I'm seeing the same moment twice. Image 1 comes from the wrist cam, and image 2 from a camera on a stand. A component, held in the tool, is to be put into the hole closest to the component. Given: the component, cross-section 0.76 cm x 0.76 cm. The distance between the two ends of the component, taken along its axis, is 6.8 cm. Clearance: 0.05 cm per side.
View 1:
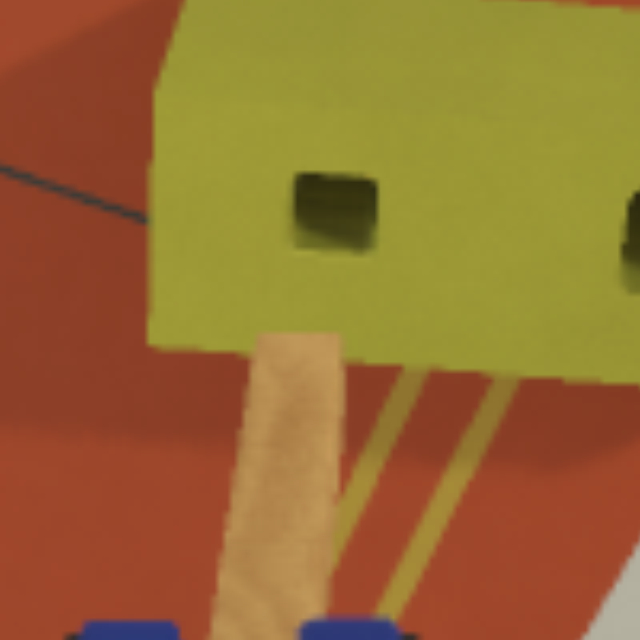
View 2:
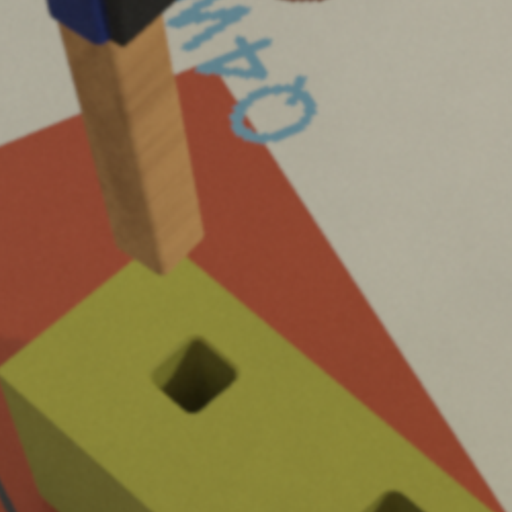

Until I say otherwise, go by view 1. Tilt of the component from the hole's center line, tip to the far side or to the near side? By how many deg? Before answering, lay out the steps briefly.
If it were straight, the component would be seen about 31° from end-on
It's seen about 33° from end-on
Its tail end leans 33 - 31 = 2° to the far side, so its tip points to the near side
=> 2° to the near side
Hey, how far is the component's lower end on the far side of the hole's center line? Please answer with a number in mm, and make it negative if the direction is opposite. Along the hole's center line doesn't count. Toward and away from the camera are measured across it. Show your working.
View 1: tip at [300, 369], hole at [333, 216]
View 2: tip at [159, 238], hole at [193, 374]
Let g be the gap along the axis, d the offset away from view 1's camera, and s the offset to the right in view 1
s ≈ -1.3 mm
In view 1 it looks 13.5 mm out along the axis: 0.46 g + 0.89 d + 0.01 s = 13.5
In view 2 it looks 15.7 mm out along the axis: 0.51 g - 0.46 d - 0.72 s = 15.7
Solving: g = 29.1 mm, d = 0.2 mm
=> 0.2
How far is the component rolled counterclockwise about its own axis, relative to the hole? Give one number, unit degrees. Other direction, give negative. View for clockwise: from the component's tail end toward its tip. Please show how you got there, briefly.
Across its tip, its midline runs from [257, 370] to [344, 369]
Matched to the hole, that would run from [257, 366] to [344, 373]
So it's rolled about 6° counterclockwise
=> 6
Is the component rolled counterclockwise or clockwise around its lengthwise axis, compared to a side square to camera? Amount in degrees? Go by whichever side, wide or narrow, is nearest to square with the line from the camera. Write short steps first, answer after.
Across its tip, its midline runs from [257, 370] to [344, 369]
Square to the camera, that would run from [257, 364] to [343, 374]
So it's rolled about 9° counterclockwise
=> 9° counterclockwise
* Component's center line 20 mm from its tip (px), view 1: [284, 507]
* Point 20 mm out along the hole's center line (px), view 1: [322, 316]
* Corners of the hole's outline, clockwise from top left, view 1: [292, 174], [379, 180], [373, 257], [287, 251]
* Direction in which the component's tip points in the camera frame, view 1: [0.03, -0.57, 0.82]
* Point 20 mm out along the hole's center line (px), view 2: [177, 288]
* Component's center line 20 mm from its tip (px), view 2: [135, 131]
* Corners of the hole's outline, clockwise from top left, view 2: [144, 375], [194, 333], [241, 373], [191, 416]
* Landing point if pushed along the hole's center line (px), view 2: [183, 369]
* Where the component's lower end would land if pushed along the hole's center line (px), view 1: [319, 218]
